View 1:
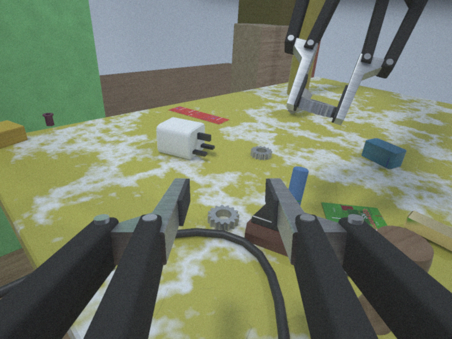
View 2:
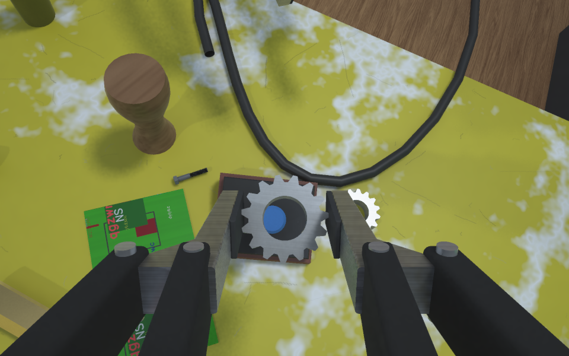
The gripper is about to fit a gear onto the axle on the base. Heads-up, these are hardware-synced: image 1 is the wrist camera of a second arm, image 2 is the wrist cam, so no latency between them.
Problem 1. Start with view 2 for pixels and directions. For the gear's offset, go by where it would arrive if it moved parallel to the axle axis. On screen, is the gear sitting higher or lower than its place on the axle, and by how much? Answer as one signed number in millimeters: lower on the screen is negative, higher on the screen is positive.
+0.7 mm

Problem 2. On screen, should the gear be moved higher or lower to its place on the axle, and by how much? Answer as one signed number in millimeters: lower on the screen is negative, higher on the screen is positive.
-0.7 mm

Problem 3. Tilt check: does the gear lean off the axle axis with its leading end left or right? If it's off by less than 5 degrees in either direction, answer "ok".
right

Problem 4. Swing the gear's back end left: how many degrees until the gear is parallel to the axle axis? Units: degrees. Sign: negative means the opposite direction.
-7

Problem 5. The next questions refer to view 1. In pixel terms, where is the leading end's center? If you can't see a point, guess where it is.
(314,112)

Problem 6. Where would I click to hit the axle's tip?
(301,168)

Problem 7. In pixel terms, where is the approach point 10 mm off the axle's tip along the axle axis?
(304,155)

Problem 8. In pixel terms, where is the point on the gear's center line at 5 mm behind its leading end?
(317,105)

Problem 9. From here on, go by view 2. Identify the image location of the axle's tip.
(272,219)

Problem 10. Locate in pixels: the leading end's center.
(284,219)

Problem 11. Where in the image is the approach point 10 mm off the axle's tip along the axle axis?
(274,220)

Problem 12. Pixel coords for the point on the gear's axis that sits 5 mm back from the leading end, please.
(284,218)

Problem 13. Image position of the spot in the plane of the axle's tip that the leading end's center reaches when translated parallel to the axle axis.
(272,217)

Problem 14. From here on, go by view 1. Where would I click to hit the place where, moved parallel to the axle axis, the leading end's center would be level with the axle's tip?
(301,168)
